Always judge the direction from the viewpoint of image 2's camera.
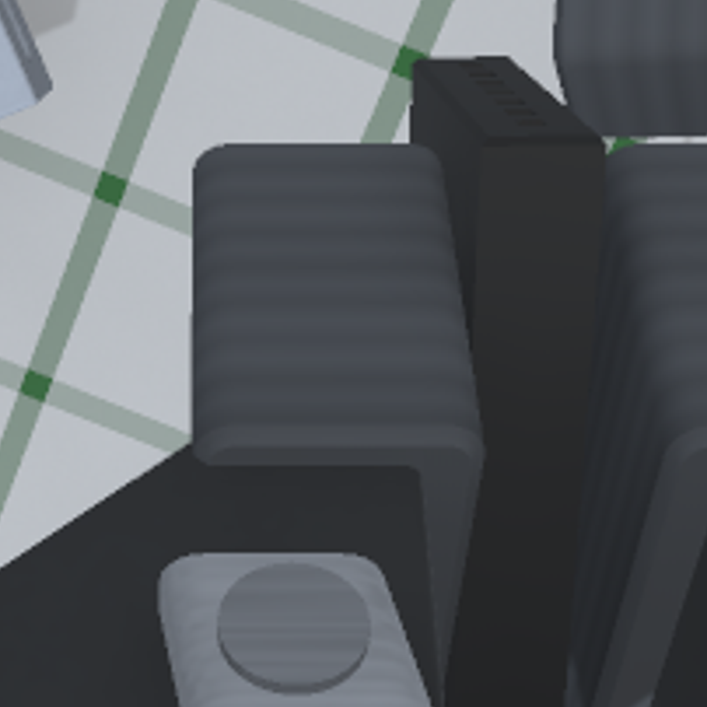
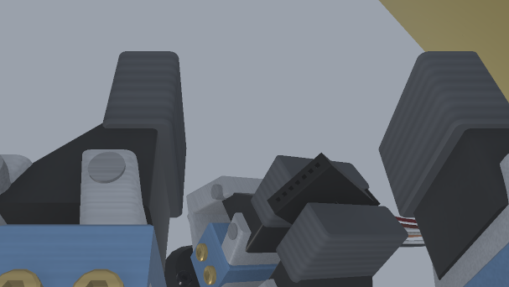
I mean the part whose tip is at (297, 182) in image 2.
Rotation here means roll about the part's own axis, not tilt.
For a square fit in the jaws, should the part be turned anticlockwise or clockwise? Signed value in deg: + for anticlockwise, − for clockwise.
-2
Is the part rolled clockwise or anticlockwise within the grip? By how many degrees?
anticlockwise, 2°
